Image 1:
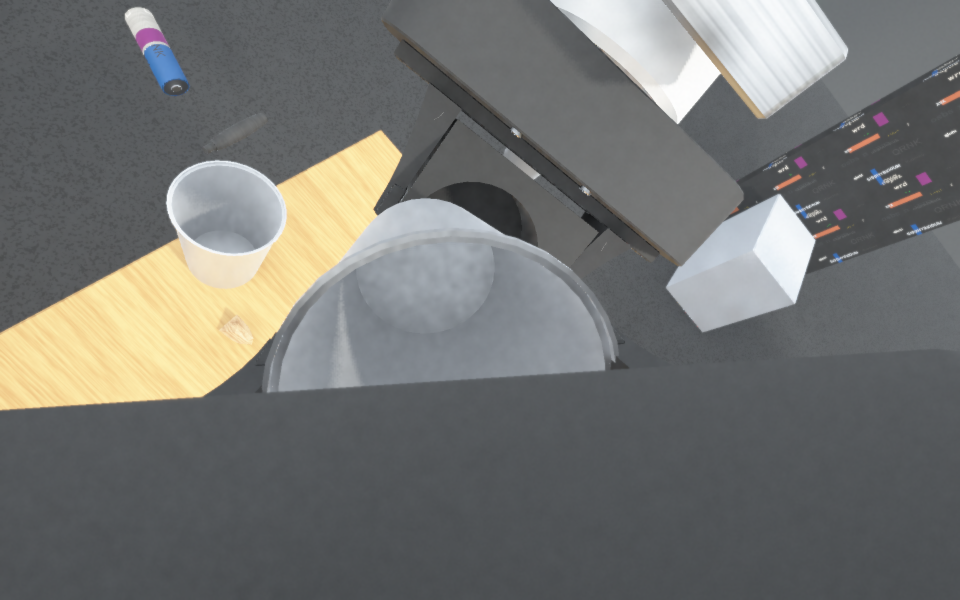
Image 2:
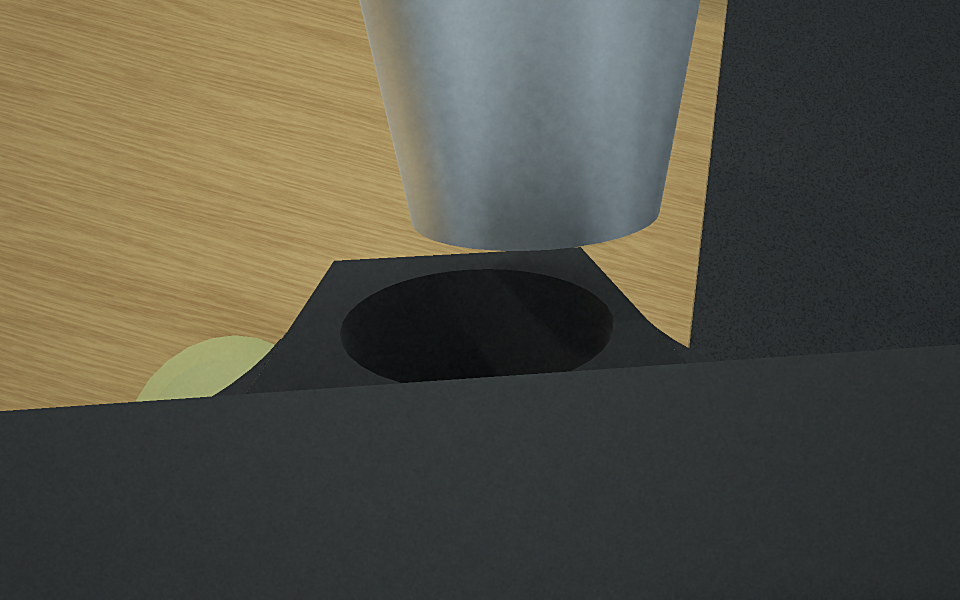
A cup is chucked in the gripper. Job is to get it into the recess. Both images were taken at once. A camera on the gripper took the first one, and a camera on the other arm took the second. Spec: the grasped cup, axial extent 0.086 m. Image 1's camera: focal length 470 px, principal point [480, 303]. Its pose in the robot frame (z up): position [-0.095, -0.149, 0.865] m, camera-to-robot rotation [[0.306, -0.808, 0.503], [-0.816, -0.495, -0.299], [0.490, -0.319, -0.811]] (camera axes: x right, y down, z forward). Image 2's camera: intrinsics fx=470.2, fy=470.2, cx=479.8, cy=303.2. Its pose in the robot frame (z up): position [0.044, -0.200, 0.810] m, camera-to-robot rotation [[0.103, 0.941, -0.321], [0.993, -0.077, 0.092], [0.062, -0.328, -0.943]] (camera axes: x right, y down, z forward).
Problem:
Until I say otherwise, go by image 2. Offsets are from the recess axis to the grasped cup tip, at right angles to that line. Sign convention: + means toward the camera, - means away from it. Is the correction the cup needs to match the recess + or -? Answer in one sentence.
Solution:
The correction is +.
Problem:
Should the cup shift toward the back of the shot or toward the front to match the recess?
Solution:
Toward the front
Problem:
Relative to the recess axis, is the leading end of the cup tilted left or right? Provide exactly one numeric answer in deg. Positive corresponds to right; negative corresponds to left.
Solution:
2
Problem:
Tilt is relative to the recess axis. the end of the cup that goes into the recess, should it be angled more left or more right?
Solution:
left
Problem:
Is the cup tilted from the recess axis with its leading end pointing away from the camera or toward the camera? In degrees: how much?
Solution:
away, 2°
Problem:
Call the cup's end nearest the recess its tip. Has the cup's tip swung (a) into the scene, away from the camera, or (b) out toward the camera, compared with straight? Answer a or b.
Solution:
a
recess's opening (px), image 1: [470, 251]
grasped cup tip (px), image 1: [426, 270]
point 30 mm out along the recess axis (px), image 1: [478, 275]
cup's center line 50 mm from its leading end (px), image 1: [437, 328]
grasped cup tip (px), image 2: [531, 210]
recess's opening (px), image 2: [476, 314]
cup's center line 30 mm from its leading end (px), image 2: [527, 52]
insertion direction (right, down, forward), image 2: [0.03, 0.91, 0.41]
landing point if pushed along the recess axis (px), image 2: [531, 289]
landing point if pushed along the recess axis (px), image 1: [426, 255]
